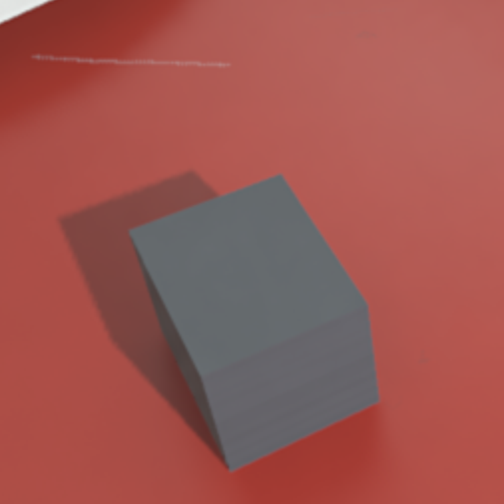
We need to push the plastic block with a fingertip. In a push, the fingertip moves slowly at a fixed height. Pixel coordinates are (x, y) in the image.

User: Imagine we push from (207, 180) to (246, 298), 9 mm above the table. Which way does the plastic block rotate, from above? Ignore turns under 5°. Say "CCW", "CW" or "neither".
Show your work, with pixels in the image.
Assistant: In the image, it goes mostly down.
The center of mass is at (256, 317). Projected to the push's height, it's at (261, 339).
The push's line passes through the center of mass.
Pushing down, through the center of mass, slides it with almost no turn.
Answer: neither
